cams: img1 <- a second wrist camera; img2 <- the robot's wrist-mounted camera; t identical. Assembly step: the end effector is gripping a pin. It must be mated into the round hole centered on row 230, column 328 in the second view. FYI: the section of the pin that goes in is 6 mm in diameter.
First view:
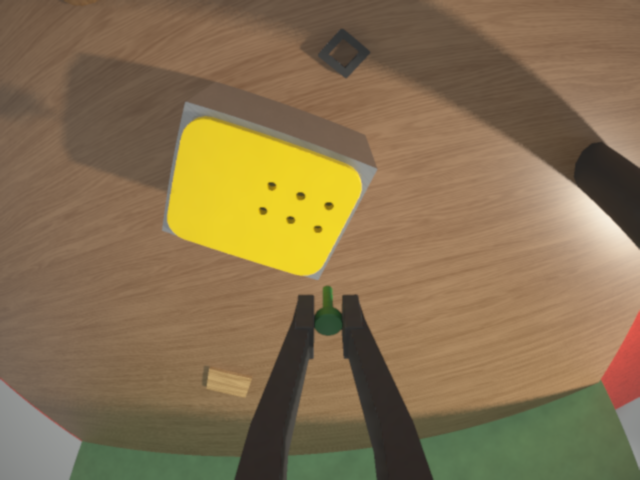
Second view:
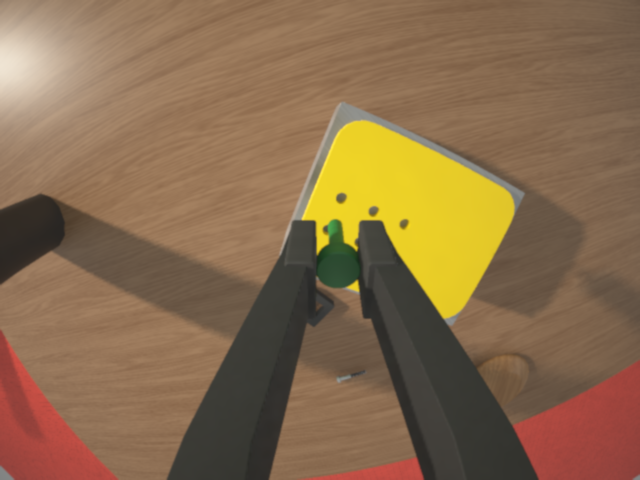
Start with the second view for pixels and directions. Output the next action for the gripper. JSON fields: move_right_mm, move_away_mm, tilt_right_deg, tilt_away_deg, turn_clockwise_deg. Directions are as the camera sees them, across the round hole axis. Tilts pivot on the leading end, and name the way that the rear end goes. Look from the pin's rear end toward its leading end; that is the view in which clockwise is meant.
{"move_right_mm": -3.7, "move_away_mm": 21.4, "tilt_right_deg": 1, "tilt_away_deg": -10, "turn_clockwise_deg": 0}
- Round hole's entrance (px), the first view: [328, 206]
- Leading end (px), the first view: [327, 289]
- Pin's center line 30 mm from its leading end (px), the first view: [328, 321]
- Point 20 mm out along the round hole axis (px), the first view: [329, 221]
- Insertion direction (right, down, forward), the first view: [0.00, -0.59, 0.81]
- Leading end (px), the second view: [335, 225]
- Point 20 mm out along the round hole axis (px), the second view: [328, 241]
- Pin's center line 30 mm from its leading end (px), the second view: [338, 265]
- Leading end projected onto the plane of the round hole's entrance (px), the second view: [331, 194]
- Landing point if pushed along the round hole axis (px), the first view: [326, 231]
